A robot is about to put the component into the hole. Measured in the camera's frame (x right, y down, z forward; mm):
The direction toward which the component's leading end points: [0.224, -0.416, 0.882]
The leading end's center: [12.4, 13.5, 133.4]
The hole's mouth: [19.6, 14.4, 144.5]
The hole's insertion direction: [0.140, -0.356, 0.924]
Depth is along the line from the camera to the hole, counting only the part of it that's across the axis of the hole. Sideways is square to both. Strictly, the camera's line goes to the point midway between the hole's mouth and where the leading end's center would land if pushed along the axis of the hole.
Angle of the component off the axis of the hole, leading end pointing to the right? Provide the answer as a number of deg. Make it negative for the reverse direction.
5

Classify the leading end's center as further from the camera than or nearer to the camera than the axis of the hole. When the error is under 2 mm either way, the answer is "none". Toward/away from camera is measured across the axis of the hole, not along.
nearer

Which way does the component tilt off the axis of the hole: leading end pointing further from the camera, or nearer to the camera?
nearer

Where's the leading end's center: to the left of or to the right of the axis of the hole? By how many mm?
5.8 mm left
